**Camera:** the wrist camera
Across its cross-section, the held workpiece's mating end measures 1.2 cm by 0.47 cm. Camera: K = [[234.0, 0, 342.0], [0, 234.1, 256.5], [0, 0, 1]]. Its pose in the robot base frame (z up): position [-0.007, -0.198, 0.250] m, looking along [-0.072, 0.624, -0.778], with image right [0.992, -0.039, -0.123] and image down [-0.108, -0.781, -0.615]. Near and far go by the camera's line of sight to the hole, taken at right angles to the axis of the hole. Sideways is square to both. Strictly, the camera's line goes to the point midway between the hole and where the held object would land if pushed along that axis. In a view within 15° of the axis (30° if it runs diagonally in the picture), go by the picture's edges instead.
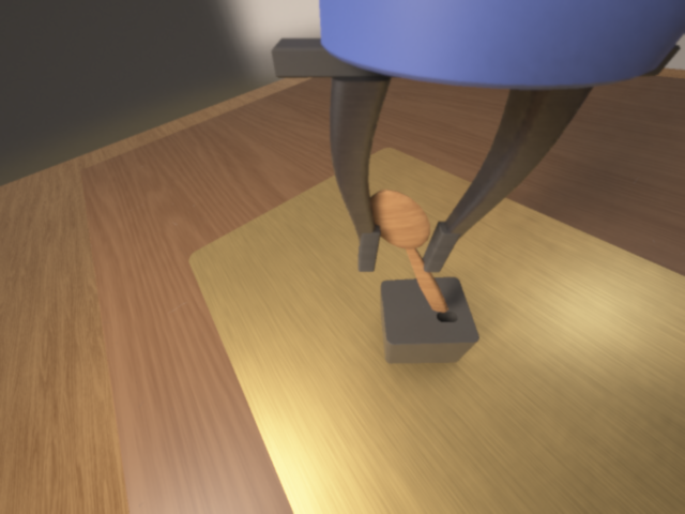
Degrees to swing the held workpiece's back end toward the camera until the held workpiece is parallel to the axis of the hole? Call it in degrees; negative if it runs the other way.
-14
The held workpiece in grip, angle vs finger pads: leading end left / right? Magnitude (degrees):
Right, 28°
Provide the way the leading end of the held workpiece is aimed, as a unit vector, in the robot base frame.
[0.37, 0.00, -0.93]
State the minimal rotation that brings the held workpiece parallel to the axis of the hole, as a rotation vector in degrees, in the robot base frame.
[0, 21, 0]
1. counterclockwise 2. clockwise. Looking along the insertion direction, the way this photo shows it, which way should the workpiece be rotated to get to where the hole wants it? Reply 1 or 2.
1
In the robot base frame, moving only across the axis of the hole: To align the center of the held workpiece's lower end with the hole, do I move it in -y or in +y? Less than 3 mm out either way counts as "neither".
neither
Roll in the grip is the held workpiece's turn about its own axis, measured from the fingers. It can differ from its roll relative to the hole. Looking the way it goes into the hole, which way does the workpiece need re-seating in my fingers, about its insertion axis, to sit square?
Counterclockwise
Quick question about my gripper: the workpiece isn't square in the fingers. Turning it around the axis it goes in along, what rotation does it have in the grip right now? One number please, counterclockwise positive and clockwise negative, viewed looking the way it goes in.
-19°
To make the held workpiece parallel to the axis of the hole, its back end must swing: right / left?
Right
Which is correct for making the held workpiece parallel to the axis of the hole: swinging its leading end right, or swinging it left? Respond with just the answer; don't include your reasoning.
Left
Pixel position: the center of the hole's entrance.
(447, 316)
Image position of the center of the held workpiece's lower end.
(440, 310)
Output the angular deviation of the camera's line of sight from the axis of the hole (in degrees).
28°
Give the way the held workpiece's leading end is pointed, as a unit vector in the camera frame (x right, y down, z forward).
[0.48, 0.54, 0.70]
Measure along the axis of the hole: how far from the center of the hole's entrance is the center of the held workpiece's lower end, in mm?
12.6 mm
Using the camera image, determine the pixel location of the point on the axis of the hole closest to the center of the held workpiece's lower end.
(450, 310)
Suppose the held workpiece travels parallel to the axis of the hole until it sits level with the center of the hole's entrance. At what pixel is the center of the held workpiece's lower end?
(437, 316)
